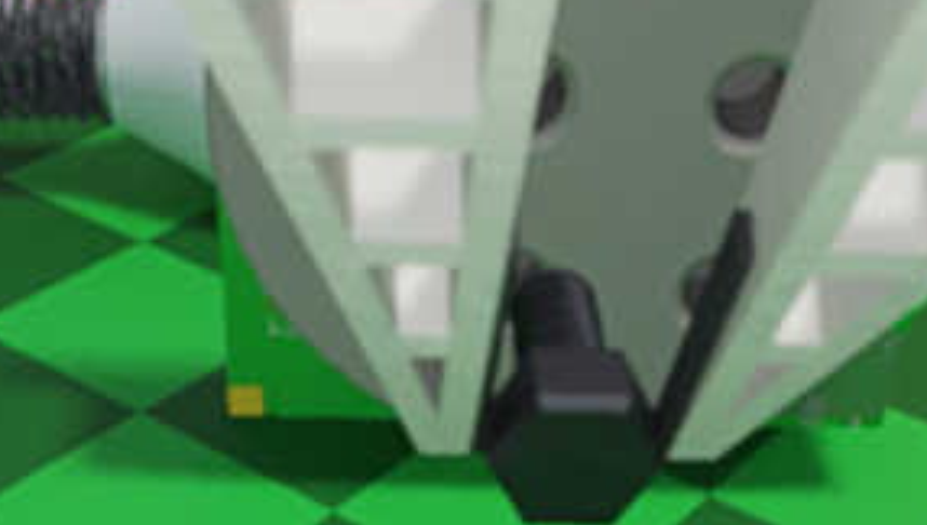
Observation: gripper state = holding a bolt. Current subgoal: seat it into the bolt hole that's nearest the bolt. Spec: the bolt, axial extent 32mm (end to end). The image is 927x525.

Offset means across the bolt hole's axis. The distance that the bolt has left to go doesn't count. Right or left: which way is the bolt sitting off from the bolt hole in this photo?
left

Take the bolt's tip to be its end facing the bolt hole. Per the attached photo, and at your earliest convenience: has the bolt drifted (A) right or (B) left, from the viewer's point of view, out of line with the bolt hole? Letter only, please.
B

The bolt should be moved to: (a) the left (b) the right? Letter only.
b
